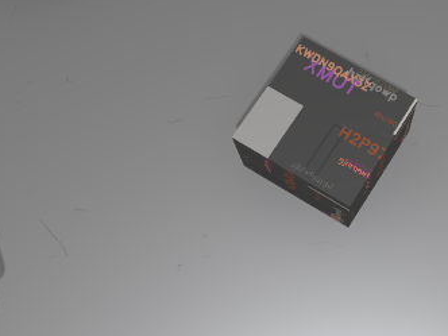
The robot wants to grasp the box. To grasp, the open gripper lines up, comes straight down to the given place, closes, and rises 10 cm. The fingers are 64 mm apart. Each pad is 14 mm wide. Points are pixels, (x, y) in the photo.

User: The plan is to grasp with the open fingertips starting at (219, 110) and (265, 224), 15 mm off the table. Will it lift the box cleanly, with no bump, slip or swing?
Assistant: No.
